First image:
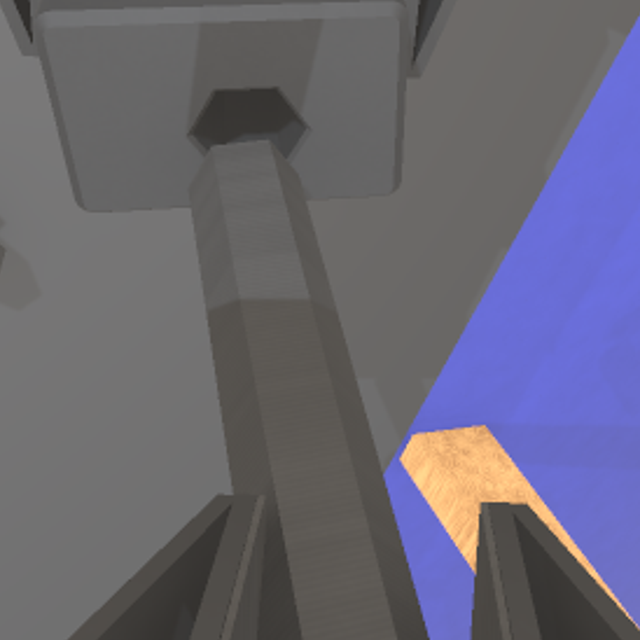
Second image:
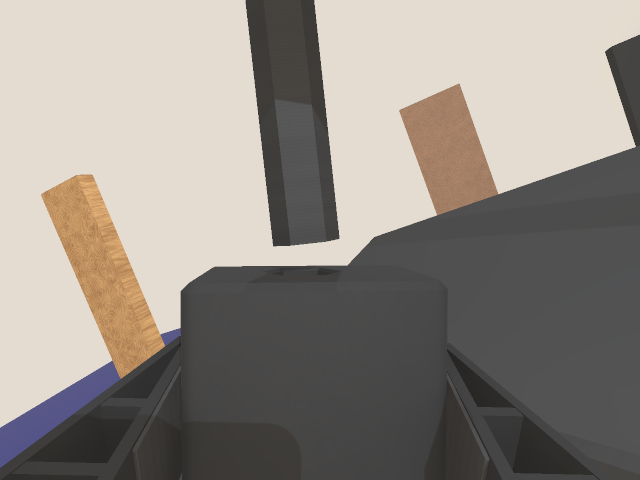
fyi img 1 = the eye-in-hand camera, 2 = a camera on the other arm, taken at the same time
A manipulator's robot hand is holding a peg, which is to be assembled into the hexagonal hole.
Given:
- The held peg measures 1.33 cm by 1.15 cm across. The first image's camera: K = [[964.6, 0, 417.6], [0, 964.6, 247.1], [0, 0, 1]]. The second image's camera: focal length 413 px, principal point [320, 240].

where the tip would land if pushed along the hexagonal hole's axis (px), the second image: [306, 269]
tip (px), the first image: [244, 181]
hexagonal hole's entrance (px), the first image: [249, 133]
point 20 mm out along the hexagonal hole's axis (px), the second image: [302, 165]
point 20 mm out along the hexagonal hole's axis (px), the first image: [254, 243]
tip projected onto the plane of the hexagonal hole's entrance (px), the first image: [243, 154]
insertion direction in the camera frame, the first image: [-0.15, -0.67, 0.72]
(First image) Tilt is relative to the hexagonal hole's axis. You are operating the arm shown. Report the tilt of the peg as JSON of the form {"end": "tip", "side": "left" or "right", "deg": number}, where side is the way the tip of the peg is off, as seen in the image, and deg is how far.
{"end": "tip", "side": "left", "deg": 6.3}
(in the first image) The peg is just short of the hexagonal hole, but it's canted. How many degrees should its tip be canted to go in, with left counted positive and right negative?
-6.3°
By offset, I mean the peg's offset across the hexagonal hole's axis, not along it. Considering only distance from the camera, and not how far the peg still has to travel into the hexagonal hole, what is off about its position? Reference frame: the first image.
It is too far from the camera
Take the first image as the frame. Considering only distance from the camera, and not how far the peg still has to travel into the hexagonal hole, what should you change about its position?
Move it closer to the camera
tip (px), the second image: [306, 242]
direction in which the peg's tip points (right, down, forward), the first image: [-0.26, -0.67, 0.70]
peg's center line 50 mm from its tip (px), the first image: [323, 549]
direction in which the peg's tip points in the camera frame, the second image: [0.11, 0.99, 0.04]
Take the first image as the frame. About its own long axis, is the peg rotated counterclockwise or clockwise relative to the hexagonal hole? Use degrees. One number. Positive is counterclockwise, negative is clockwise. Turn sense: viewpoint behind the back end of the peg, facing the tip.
0.0
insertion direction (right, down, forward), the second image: [0.00, 1.00, 0.03]
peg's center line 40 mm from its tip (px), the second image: [284, 37]
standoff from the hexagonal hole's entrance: 5 mm
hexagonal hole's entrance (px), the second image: [302, 271]
